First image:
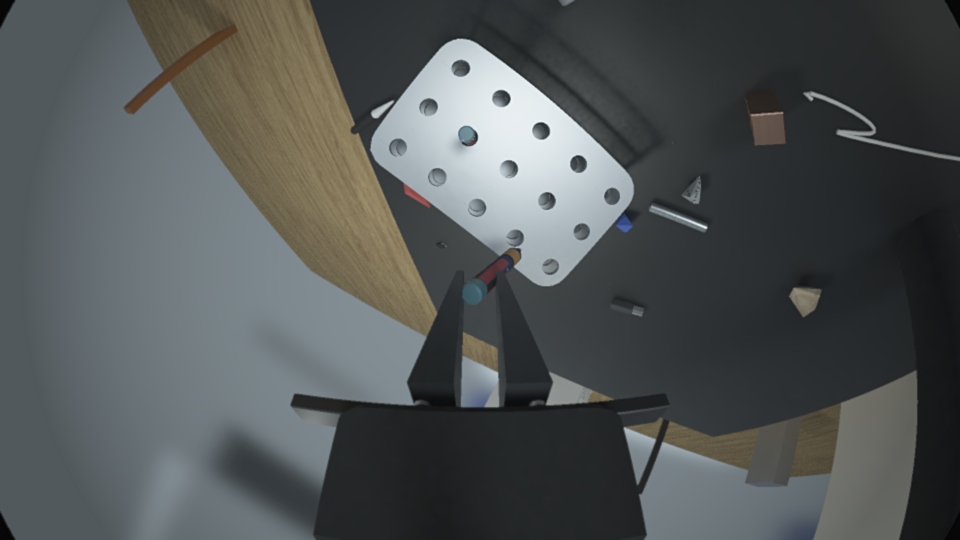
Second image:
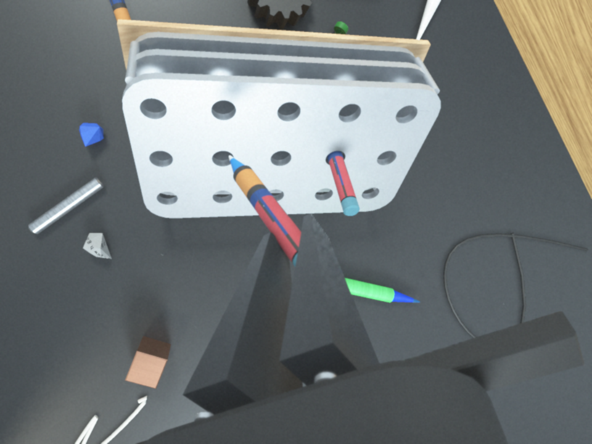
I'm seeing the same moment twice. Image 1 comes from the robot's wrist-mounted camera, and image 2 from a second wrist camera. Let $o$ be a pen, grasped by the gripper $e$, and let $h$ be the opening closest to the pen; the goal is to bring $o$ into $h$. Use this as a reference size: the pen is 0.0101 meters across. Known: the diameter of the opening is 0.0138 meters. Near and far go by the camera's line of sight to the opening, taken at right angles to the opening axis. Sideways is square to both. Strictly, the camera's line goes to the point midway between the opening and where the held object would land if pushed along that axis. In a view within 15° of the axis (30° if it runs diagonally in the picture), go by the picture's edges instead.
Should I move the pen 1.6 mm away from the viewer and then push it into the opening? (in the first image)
No. Tilt the pen's tail end 19° to the right and 10° away from the viewer, pivoting on its leading end. Then make that move, and slide it straight in.
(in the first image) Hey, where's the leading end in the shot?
(520, 248)
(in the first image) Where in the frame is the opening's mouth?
(515, 238)
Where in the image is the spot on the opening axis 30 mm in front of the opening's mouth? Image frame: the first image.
(519, 249)
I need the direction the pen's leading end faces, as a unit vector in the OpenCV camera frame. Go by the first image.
[0.37, -0.29, 0.88]
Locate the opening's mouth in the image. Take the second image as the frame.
(223, 110)
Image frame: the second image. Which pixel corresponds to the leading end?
(229, 156)
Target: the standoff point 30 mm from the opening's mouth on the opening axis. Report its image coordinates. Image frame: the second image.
(227, 147)
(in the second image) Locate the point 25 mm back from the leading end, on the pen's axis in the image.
(249, 183)
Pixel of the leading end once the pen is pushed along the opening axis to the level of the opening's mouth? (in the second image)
(225, 112)
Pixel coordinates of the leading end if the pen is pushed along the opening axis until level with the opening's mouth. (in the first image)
(515, 235)
